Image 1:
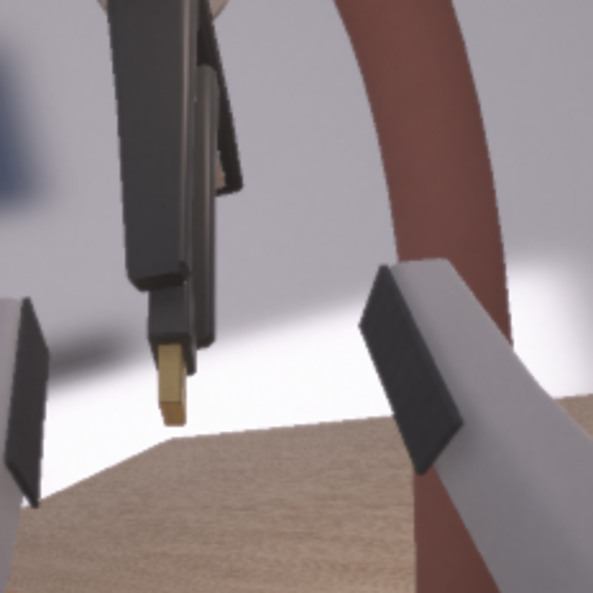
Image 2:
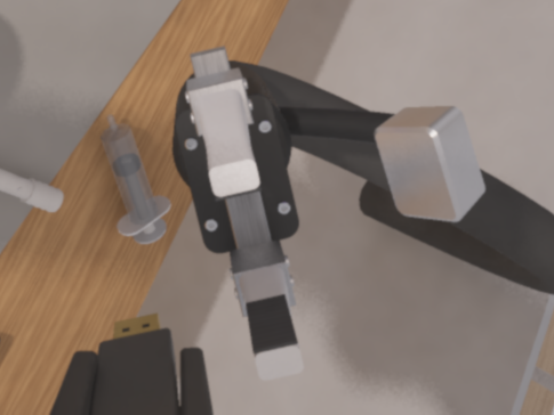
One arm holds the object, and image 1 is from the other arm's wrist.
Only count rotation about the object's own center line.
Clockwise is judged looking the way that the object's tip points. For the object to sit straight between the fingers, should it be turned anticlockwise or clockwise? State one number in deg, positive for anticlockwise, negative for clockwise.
-9
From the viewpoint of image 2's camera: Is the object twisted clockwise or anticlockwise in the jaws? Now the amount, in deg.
anticlockwise, 9 deg
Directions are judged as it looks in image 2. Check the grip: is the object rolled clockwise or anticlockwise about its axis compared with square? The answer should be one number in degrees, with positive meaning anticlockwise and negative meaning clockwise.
9
